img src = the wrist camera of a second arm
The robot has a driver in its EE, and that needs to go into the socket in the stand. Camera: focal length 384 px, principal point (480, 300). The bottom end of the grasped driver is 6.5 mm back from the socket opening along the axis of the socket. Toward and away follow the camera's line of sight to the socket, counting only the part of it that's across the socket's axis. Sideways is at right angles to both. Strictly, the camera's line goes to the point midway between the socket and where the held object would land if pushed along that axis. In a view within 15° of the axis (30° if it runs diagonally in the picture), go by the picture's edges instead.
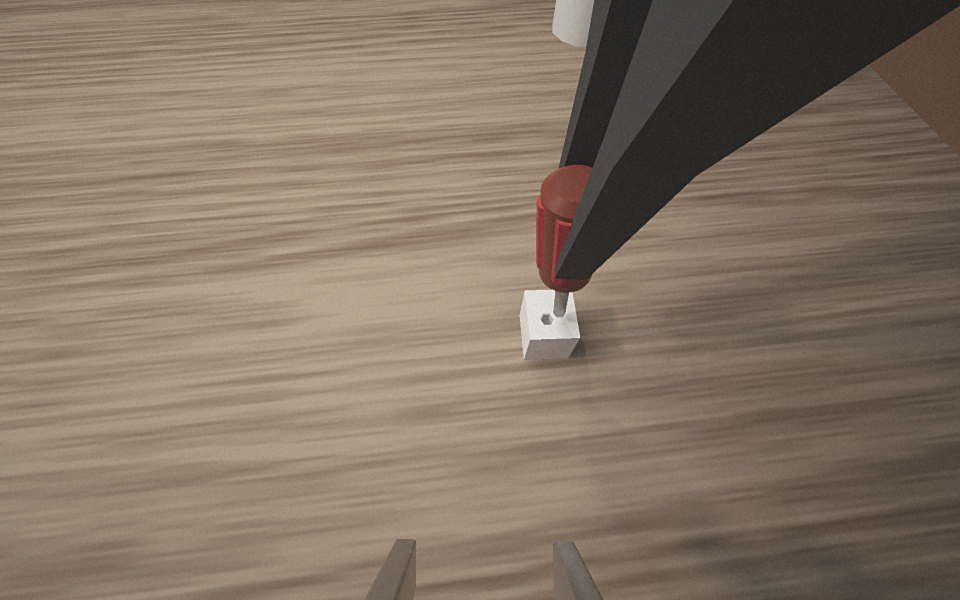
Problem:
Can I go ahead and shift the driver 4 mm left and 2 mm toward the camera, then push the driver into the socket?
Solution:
No. Tilt the driver's back end 6 degrees right and 3 degrees away from the camera, pivoting on its tip. Then make that move, and slide it straight in.
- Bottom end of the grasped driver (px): (559, 312)
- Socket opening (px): (547, 319)
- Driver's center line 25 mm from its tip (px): (563, 285)
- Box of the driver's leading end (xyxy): [553, 307, 565, 318]
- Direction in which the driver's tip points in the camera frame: [0.12, 0.46, 0.88]
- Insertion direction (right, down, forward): [0.00, 0.47, 0.88]
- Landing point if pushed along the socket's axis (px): (556, 319)
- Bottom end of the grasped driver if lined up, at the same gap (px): (549, 313)
